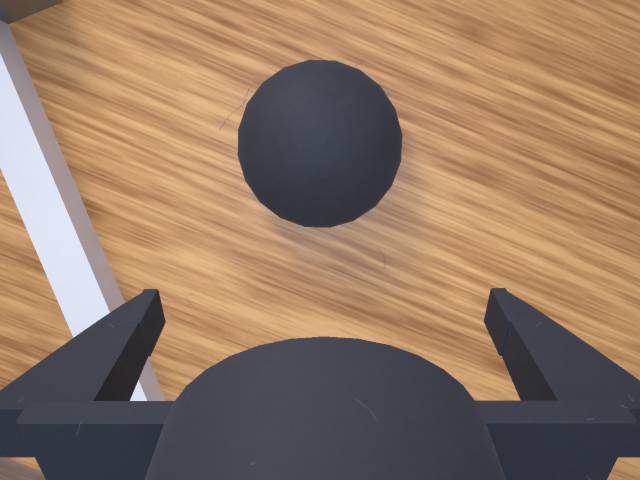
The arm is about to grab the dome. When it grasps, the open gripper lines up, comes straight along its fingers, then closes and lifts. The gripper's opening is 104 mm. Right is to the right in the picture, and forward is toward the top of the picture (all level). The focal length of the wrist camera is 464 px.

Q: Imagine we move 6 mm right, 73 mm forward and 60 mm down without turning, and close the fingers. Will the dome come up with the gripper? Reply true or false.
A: true

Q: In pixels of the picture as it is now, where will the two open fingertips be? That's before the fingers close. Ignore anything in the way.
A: (219, 111) and (457, 109)

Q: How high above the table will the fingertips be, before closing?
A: 9 mm

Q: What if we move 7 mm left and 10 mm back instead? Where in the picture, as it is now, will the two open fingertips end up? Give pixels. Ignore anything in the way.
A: (140, 334) and (462, 334)

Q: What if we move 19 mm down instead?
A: (180, 294) and (468, 293)
